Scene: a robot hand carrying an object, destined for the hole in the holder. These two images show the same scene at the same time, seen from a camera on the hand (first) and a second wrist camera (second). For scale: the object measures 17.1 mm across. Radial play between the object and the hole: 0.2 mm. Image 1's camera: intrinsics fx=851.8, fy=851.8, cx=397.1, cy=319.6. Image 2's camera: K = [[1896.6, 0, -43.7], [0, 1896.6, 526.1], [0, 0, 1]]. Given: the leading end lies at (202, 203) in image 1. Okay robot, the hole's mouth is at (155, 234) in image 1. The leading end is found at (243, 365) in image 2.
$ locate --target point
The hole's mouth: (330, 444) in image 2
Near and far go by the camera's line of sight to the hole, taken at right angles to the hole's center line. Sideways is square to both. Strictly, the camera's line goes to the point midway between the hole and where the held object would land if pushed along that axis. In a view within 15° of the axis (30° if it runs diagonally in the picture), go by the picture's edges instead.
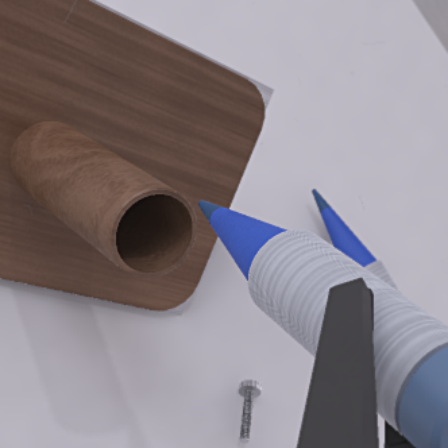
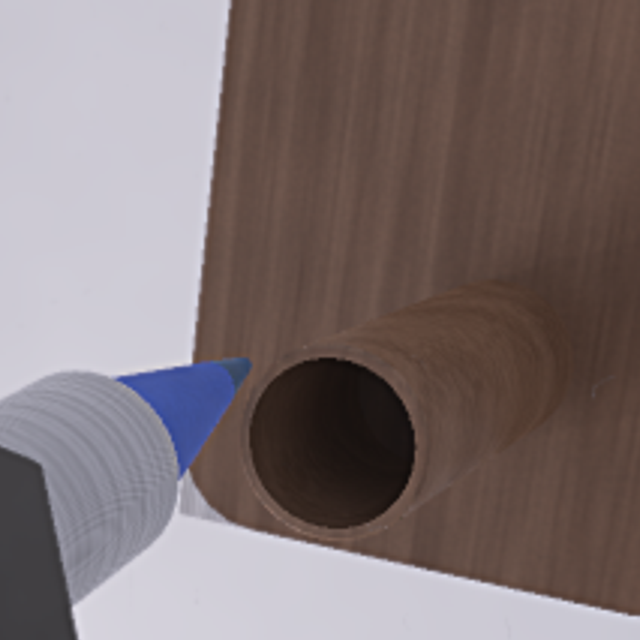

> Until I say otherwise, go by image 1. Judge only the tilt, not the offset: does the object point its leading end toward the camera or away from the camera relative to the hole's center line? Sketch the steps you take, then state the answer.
If it were straight, the object would be seen about 35° from end-on
It's seen about 31° from end-on
Its back end leans 35 - 31 = 4° toward the camera, so its leading end points away from the camera
Final answer: Away
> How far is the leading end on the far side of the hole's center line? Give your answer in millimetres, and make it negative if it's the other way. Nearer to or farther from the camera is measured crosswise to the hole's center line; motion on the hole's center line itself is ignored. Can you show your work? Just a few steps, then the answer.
Image 1: leading end at (202, 203), hole at (155, 234)
Image 2: leading end at (243, 365), hole at (330, 444)
Let g be the gap along the axis, d the offset away from image 1's camera, and s the offset downward in image 1
s ≈ -10.9 mm
In image 1 it looks 4.0 mm out along the axis: 0.55 g + 0.84 d + 0.04 s = 4.0
In image 2 it looks 3.9 mm out along the axis: 0.39 g - 0.71 d - 0.58 s = 3.9
Solving: g = 1.6 mm, d = 4.3 mm
Final answer: 4.3
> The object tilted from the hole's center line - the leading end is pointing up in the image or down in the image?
Up
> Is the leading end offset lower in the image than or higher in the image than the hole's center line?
Higher
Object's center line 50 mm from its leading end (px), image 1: (322, 298)
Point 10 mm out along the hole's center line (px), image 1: (178, 250)
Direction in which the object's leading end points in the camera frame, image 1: [-0.58, -0.42, 0.69]
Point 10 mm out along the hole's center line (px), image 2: (293, 462)
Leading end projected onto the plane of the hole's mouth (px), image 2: (250, 362)
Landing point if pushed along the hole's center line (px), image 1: (198, 201)
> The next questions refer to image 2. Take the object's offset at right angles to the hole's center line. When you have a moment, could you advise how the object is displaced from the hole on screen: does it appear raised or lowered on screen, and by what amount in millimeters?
Raised, 10.8 mm
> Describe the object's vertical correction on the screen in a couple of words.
Move it down
